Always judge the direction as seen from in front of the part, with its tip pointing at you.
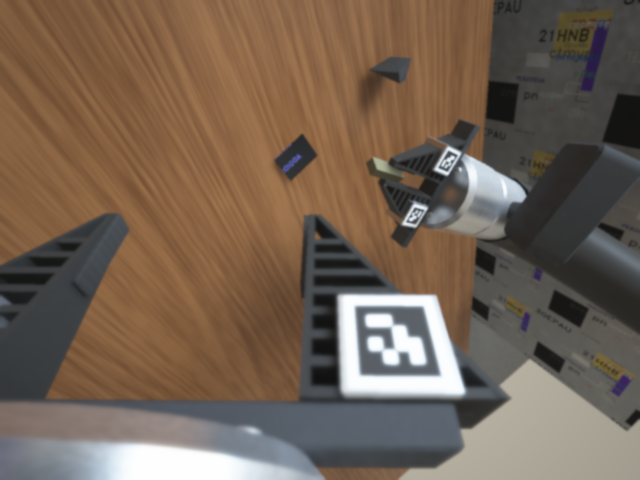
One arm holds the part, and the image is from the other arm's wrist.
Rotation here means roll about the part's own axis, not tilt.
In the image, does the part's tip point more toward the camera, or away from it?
Toward

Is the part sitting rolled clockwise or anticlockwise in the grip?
Clockwise
